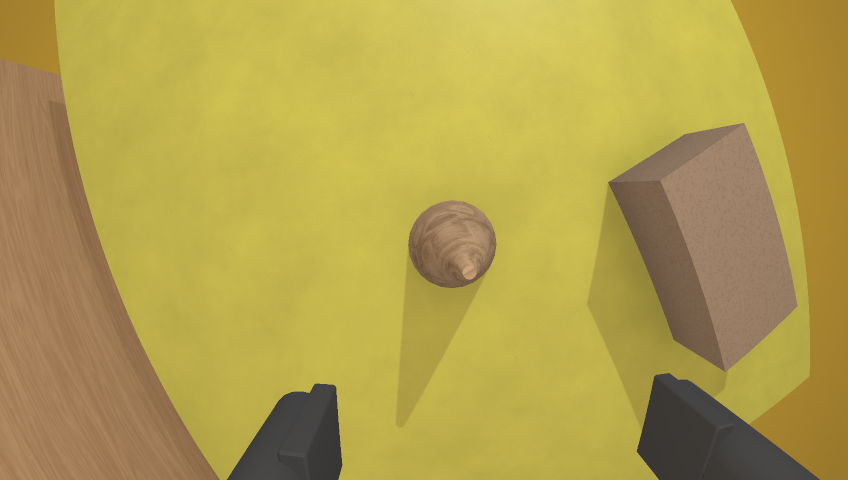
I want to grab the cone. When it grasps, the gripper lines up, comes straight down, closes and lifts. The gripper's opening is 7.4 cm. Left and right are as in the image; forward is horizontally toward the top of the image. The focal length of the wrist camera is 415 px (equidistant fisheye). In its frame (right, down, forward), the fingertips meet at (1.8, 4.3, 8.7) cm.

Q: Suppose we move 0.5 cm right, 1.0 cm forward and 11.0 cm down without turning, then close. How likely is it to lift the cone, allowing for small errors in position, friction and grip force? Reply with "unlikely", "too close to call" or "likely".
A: likely

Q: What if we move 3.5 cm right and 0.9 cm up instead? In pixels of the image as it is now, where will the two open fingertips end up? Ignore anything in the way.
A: (501, 450) and (763, 407)

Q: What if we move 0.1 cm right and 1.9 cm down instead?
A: (357, 390) and (618, 383)

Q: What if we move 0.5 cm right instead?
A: (361, 428) and (661, 412)

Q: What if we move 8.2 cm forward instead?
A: (330, 47) and (666, 70)

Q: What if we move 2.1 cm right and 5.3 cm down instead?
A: (427, 346) and (625, 340)

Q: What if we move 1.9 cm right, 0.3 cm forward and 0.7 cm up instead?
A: (422, 435) and (719, 404)
